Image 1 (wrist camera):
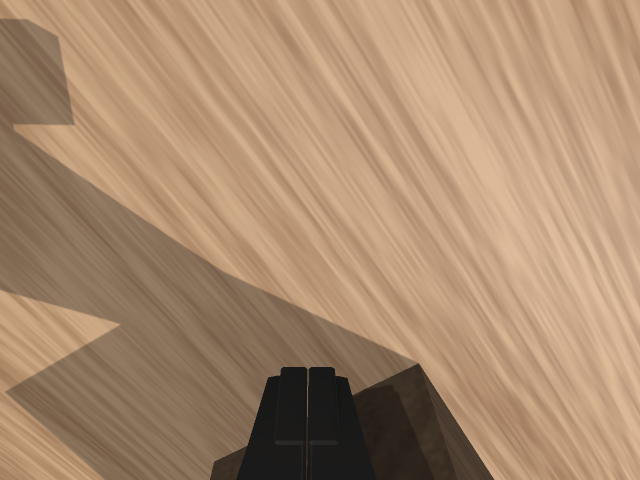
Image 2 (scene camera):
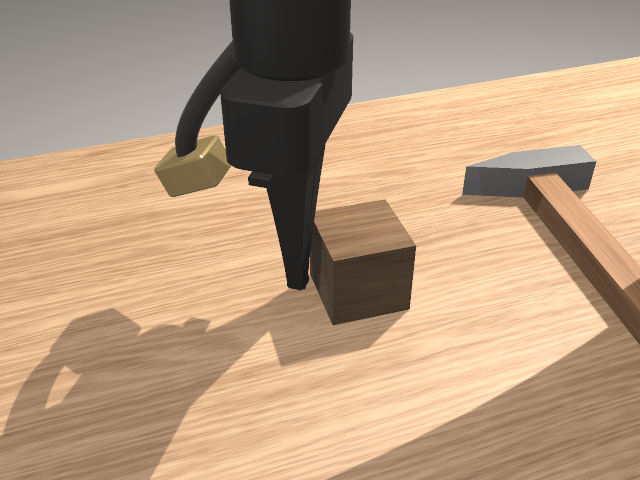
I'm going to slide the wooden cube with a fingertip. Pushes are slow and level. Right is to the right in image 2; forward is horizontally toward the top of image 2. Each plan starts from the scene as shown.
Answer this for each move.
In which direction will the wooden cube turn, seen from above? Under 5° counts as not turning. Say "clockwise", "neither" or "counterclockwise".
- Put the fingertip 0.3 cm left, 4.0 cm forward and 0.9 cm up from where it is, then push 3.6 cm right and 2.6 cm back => counterclockwise
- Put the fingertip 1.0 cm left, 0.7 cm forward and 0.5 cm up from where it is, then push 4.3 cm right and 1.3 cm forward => clockwise
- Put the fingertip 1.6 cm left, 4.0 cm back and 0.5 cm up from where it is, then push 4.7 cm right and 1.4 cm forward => counterclockwise
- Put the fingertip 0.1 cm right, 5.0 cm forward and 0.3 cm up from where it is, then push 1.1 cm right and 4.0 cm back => counterclockwise
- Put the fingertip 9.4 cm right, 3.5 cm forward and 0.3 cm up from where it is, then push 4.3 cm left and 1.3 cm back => counterclockwise
